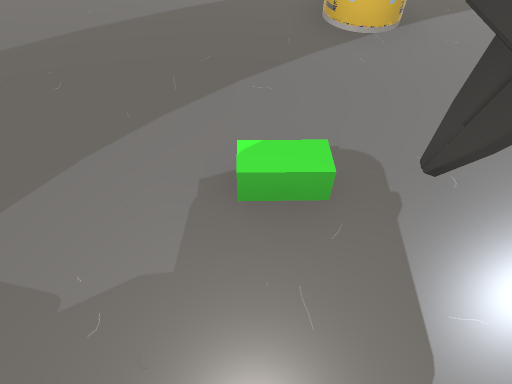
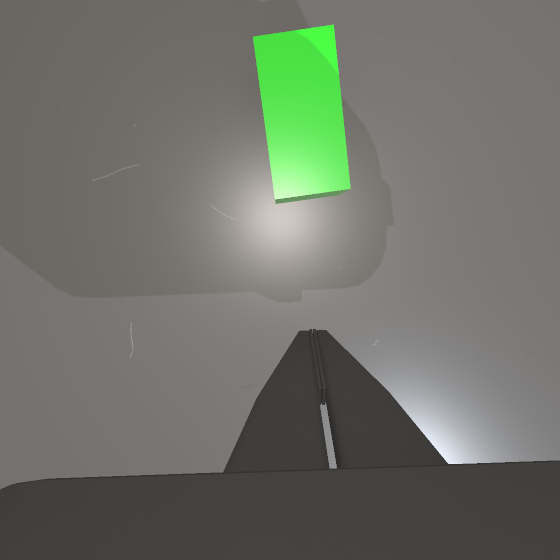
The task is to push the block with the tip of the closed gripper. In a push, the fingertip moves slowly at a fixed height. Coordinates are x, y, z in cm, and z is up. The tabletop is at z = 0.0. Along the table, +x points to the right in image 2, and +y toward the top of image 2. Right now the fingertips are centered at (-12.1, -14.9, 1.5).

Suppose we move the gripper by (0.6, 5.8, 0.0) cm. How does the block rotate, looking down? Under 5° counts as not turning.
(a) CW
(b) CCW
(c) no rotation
b

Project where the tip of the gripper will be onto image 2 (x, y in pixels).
(334, 162)

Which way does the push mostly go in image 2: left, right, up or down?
up

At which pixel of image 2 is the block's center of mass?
(301, 125)

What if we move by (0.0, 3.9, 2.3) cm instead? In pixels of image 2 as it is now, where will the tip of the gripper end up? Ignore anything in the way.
(322, 221)

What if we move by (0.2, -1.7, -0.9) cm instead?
(314, 372)

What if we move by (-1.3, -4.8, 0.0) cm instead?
(276, 462)

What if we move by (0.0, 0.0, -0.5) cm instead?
(310, 332)

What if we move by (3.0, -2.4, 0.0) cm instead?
(394, 400)
